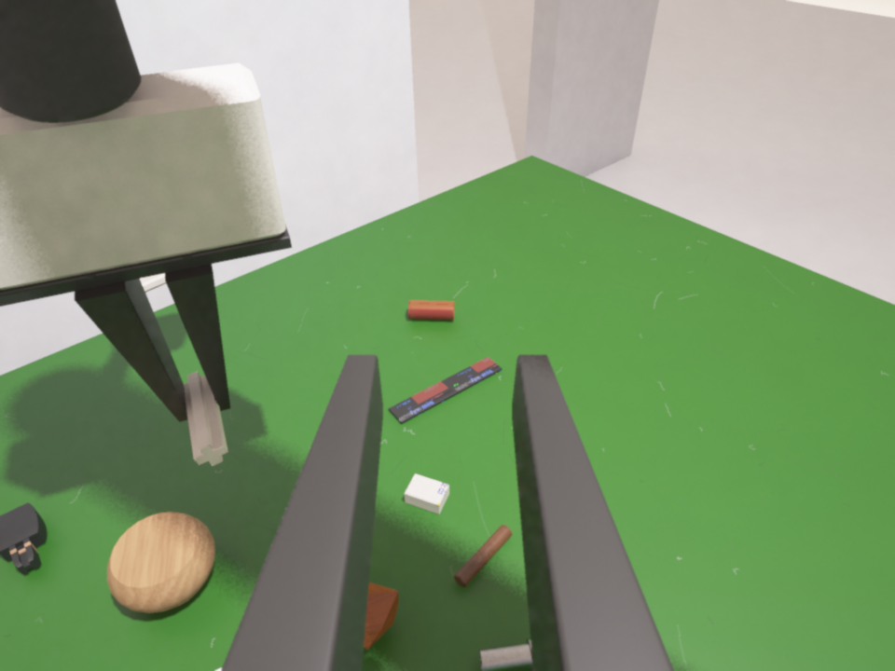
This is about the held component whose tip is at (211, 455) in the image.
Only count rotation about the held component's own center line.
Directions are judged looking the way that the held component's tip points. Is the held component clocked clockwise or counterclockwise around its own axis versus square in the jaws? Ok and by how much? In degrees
clockwise, 11°

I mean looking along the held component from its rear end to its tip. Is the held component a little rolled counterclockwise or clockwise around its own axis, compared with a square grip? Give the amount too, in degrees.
clockwise, 11°
